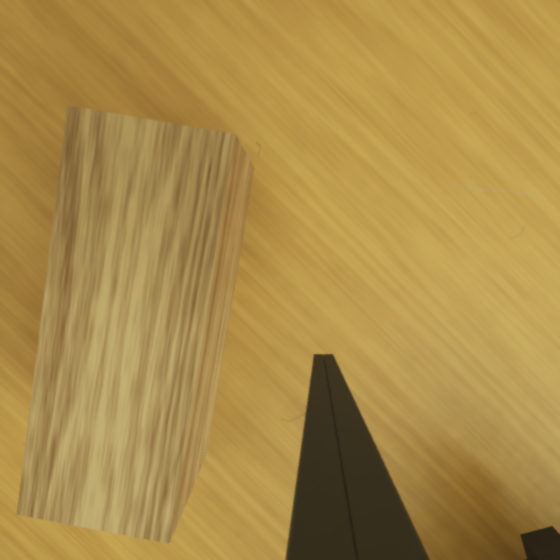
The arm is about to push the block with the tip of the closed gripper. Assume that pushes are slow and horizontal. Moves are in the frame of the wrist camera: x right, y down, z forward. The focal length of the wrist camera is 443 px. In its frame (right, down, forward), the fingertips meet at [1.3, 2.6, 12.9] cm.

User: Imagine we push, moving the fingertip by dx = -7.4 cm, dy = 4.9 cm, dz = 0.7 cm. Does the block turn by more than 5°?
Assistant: Yes

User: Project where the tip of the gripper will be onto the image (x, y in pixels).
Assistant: [80, 526]
